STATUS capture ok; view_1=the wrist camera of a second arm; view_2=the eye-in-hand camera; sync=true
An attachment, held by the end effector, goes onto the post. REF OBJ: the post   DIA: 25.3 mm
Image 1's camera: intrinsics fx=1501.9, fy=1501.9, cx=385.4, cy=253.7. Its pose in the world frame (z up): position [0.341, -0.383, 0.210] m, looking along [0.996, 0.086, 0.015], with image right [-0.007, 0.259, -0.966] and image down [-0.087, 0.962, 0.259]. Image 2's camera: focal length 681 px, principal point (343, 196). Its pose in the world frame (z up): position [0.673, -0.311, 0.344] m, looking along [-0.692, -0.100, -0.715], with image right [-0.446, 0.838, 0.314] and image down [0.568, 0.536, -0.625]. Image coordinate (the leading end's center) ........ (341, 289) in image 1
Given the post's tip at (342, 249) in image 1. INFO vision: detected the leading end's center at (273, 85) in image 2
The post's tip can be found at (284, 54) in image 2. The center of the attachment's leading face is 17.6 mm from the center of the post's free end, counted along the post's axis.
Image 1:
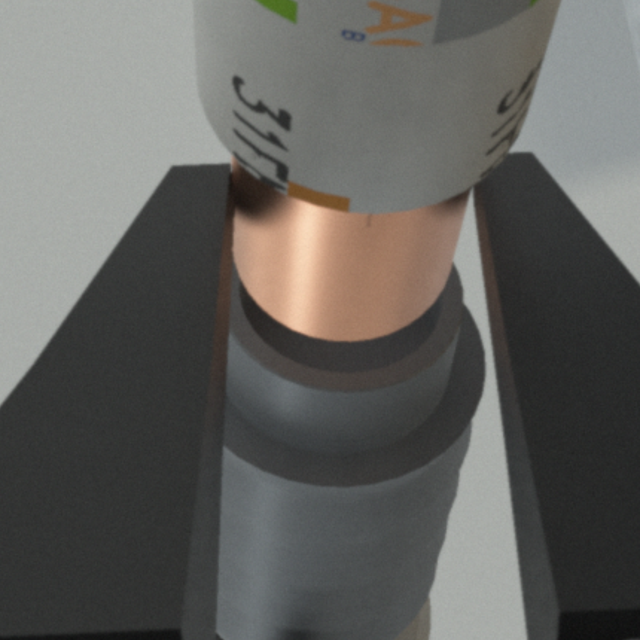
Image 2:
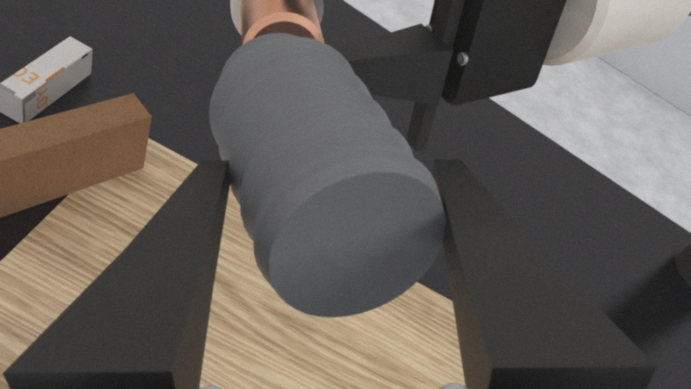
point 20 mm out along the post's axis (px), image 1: (332, 326)
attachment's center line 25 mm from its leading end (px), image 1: (328, 399)
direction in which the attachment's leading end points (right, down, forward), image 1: [0.10, -0.64, -0.76]
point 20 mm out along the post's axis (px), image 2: (289, 86)
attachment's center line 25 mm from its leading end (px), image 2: (297, 130)
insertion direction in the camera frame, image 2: [-0.13, -0.61, 0.78]
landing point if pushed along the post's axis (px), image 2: (270, 57)
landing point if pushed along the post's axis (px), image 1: (350, 219)
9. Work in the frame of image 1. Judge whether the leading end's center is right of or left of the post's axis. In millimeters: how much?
right, 0.5 mm
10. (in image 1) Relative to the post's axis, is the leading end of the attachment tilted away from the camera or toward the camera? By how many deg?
away, 11°
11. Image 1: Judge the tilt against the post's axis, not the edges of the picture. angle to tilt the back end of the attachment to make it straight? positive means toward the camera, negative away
-11°
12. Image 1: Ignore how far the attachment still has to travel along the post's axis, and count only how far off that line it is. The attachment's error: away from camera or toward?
Away from the camera.
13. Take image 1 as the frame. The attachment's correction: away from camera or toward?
Toward the camera.
